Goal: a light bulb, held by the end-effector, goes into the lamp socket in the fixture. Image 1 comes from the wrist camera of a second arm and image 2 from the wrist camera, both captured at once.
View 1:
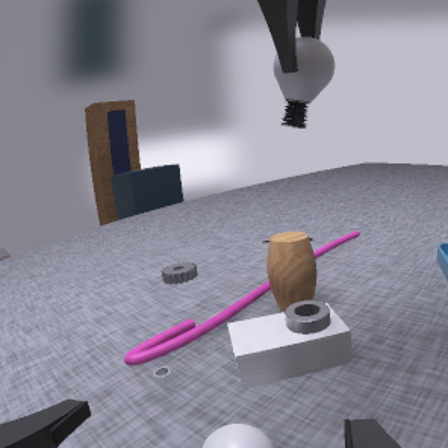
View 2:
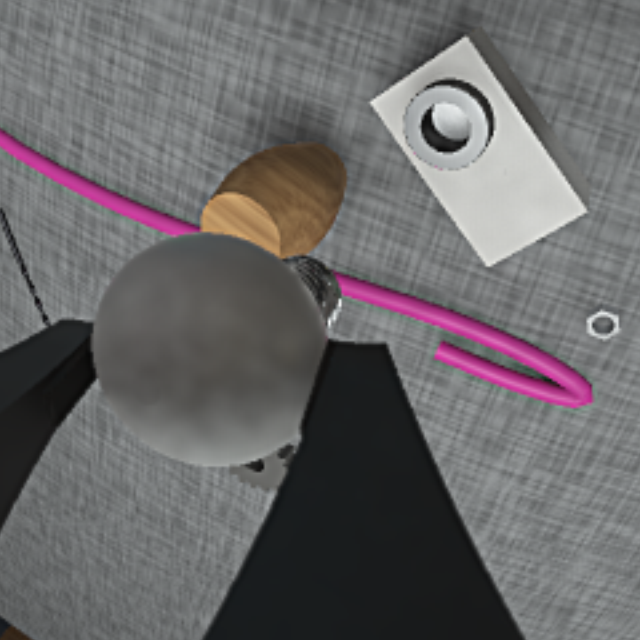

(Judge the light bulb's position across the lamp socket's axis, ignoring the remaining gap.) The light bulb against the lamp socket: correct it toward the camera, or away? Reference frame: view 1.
away

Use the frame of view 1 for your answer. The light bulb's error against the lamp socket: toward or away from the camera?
Toward

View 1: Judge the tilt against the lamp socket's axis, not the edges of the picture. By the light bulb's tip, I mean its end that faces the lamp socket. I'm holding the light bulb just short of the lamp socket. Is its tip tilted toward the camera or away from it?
Away from the camera.

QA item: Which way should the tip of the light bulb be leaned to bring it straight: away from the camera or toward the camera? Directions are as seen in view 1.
The tip should be leaned 6° toward the camera.

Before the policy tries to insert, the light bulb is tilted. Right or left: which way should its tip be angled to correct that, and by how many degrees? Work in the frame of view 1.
Right, 12 degrees

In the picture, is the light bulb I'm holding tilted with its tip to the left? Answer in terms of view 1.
Yes

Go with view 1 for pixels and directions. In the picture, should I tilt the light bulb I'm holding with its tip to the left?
No
